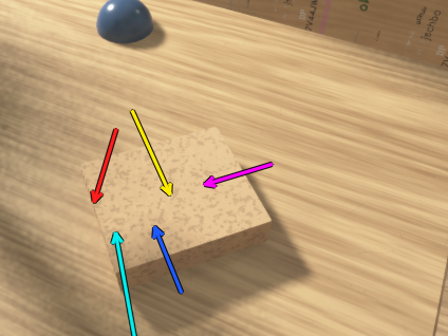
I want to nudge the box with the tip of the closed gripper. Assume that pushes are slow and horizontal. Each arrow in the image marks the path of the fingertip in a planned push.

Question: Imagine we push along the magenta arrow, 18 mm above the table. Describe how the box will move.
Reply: It slides along with almost no turn.
